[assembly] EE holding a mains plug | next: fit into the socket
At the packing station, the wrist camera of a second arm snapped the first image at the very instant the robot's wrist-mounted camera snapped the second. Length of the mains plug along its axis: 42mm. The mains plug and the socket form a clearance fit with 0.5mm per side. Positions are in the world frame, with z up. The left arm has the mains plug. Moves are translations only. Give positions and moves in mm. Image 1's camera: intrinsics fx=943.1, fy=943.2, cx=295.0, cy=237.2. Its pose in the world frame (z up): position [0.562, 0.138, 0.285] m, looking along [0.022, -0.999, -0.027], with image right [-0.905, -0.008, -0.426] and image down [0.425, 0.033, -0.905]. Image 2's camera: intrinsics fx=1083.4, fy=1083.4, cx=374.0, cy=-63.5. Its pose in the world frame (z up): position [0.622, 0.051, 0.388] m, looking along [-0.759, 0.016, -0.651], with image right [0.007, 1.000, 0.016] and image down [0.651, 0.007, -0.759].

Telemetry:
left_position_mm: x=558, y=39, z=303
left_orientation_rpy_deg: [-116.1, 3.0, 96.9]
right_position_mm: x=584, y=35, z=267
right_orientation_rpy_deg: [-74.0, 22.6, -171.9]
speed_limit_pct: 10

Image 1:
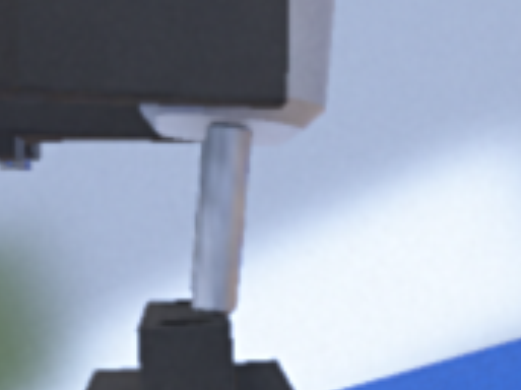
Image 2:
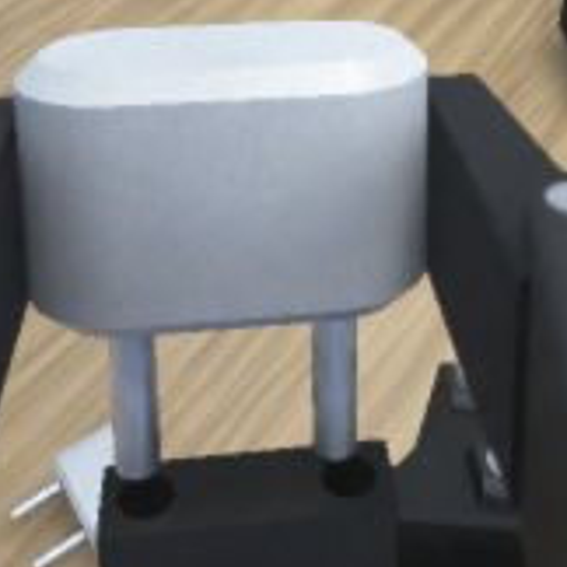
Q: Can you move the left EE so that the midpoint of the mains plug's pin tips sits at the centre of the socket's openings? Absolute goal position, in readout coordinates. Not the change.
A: x=561, y=40, z=303
